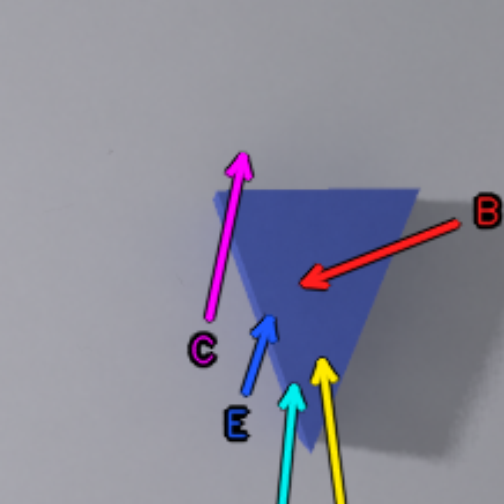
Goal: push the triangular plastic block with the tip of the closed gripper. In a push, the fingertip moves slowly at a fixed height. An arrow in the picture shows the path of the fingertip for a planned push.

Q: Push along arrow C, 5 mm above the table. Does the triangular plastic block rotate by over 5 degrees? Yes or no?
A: Yes
